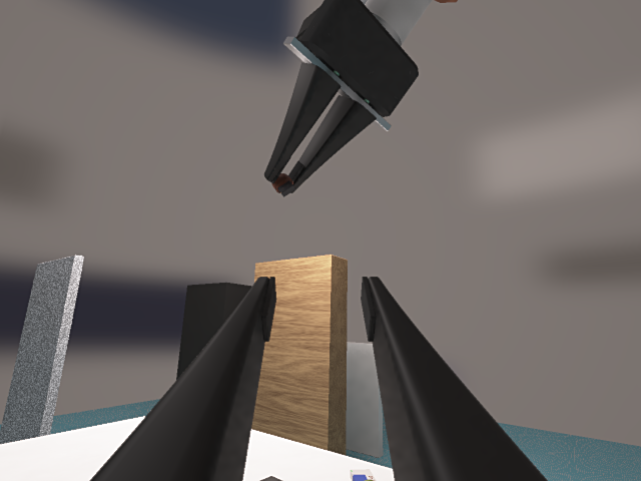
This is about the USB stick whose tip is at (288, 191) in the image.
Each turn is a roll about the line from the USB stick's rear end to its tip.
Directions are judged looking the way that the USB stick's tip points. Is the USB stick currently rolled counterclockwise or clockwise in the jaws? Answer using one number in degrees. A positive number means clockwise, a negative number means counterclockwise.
-26
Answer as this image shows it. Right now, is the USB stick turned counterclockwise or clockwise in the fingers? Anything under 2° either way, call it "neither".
Clockwise
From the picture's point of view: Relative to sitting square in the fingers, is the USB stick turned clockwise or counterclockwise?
Clockwise
